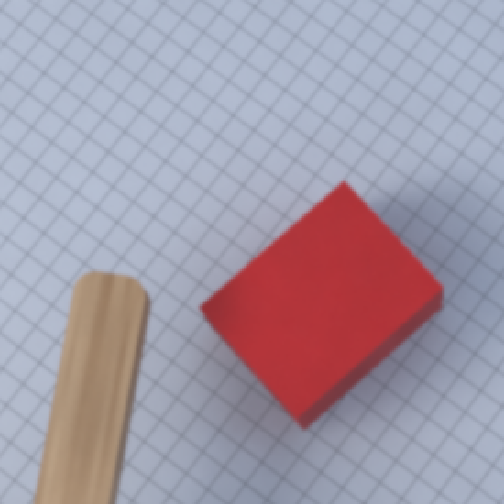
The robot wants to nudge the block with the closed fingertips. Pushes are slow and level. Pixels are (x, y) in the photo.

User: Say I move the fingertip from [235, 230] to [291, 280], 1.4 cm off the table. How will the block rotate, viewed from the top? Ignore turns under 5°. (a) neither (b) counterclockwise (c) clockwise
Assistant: a
